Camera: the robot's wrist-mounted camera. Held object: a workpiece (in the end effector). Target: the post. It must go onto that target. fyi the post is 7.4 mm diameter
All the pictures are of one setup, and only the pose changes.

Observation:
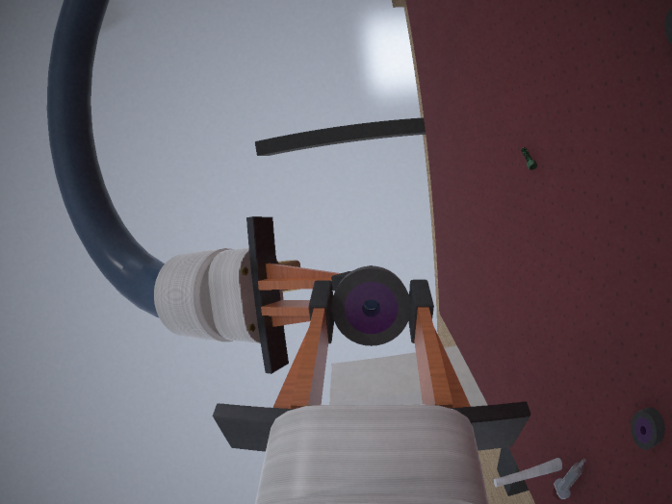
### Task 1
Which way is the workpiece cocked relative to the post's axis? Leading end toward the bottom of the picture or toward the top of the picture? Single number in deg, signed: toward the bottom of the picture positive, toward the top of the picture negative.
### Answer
0

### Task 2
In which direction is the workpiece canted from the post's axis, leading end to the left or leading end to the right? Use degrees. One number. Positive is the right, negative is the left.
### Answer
0

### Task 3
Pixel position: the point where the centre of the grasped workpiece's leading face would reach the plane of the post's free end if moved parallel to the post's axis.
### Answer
[371, 302]

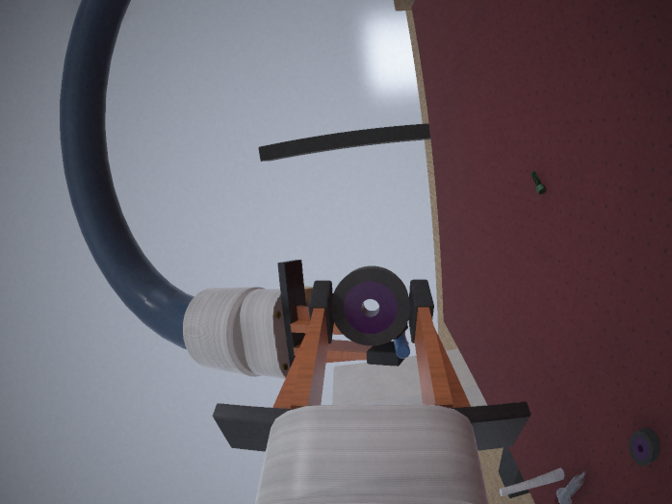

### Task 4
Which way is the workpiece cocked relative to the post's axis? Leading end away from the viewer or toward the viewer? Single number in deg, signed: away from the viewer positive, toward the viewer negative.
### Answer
1

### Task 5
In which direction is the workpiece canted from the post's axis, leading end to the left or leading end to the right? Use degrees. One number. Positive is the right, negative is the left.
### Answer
4

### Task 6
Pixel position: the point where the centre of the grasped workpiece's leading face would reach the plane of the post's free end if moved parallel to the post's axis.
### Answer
[371, 299]

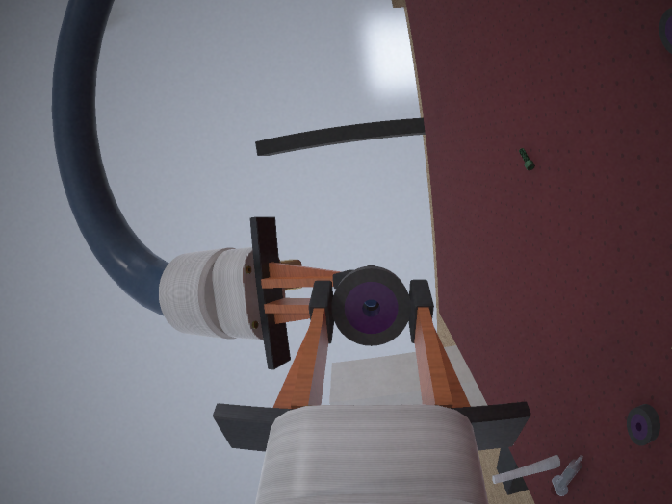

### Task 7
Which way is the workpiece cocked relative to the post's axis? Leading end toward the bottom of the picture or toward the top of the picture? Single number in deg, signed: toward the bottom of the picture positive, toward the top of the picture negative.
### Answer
0

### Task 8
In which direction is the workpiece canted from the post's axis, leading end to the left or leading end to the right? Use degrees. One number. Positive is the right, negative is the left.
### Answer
0

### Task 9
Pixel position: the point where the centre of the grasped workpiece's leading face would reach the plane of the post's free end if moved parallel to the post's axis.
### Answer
[371, 299]

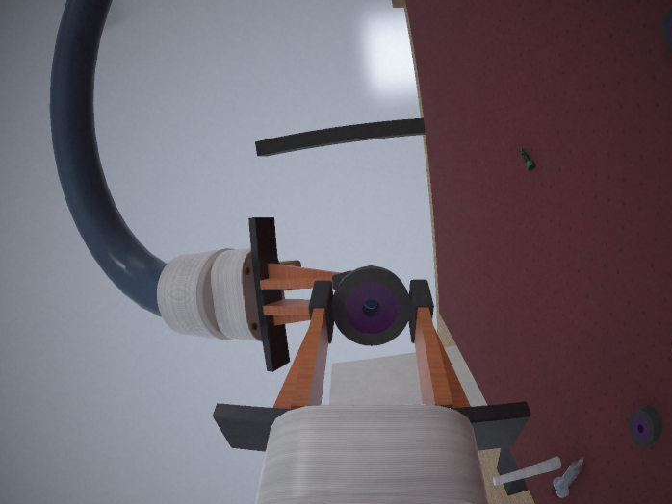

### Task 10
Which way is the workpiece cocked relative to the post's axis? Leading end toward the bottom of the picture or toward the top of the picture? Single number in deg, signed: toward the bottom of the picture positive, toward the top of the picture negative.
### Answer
0

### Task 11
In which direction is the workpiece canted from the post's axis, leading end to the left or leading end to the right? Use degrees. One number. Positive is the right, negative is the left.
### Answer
0

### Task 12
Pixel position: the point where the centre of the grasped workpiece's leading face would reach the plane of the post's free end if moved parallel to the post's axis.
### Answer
[371, 300]

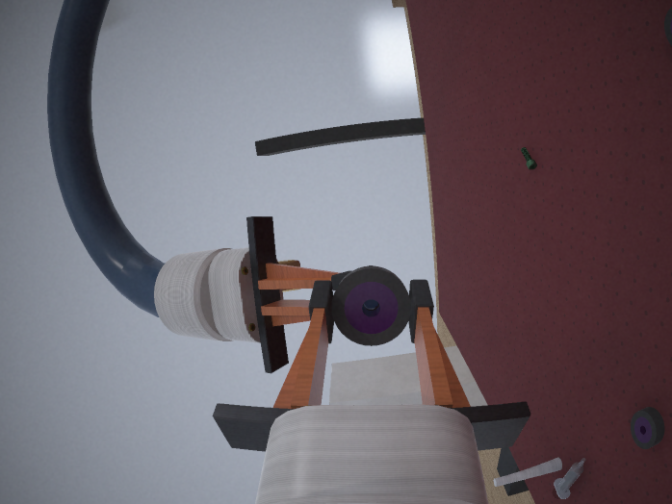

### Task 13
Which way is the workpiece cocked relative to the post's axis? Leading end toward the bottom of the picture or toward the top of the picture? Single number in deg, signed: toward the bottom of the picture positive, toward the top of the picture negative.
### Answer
0

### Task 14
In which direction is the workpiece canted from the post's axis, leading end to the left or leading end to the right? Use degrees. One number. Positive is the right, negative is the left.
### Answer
0

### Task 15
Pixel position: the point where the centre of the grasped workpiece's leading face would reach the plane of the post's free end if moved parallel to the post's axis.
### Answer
[371, 302]

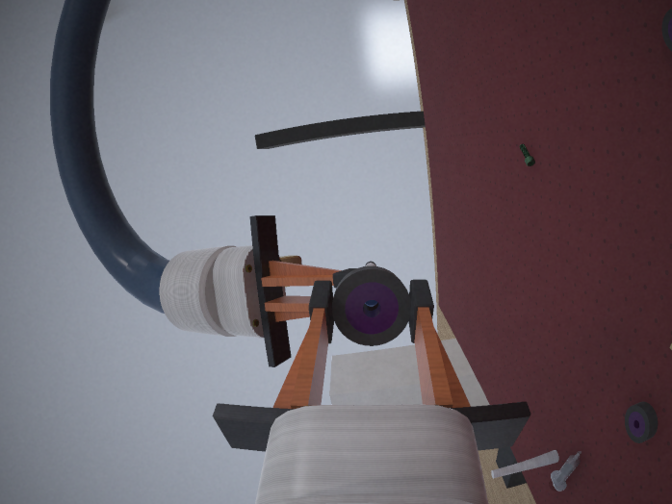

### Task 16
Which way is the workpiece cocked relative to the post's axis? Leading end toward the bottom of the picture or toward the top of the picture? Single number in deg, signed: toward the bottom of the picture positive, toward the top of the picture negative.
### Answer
0

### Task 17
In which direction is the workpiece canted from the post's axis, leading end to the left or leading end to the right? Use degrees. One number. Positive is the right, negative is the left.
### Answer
-3

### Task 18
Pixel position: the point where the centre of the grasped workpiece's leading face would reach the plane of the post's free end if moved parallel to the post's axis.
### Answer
[370, 298]
